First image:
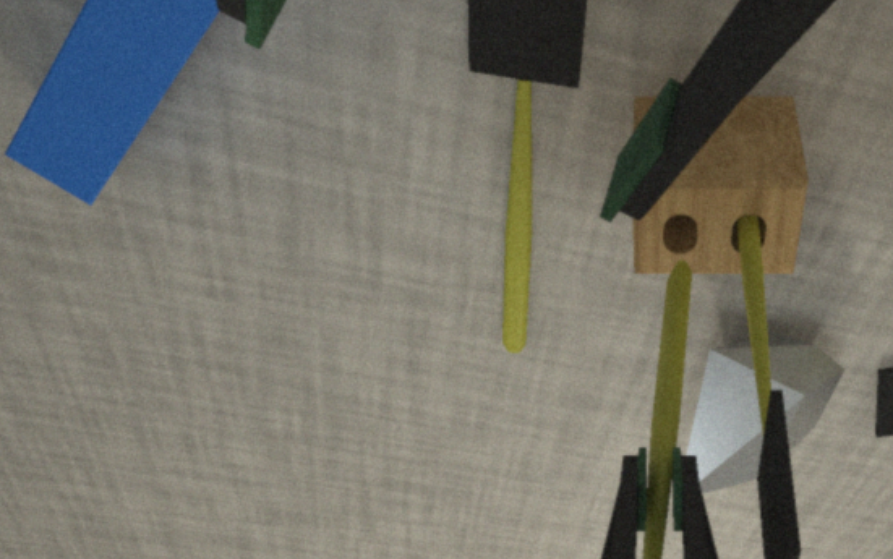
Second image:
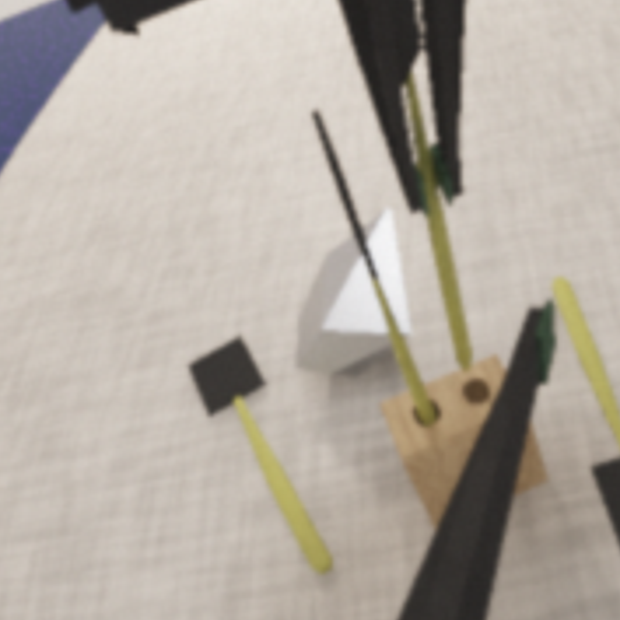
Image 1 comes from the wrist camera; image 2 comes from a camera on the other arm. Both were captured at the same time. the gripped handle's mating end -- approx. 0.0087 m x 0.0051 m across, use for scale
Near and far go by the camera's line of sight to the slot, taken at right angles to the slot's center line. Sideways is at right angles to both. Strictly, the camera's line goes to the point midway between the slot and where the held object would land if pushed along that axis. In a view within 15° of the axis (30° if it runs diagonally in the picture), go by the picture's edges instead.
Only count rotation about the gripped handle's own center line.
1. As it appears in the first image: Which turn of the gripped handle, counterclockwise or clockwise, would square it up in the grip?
Counterclockwise
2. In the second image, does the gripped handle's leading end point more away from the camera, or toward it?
Away
